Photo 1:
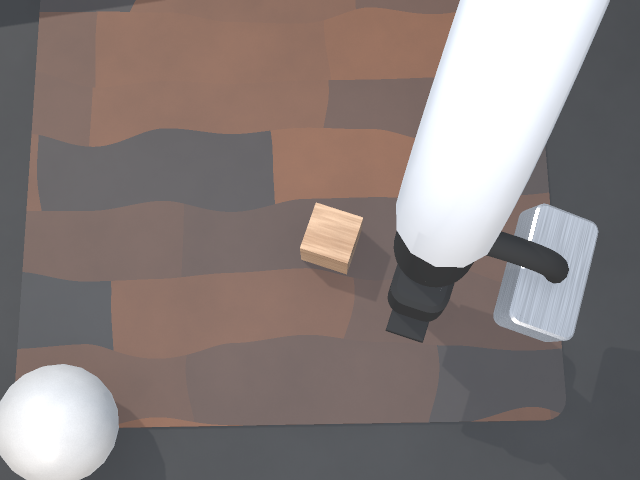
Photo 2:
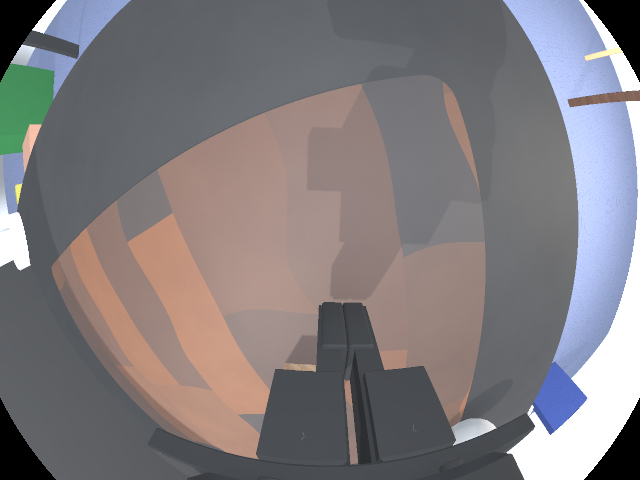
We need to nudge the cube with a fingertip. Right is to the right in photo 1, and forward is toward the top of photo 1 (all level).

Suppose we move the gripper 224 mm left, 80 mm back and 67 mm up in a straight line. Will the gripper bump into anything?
No.
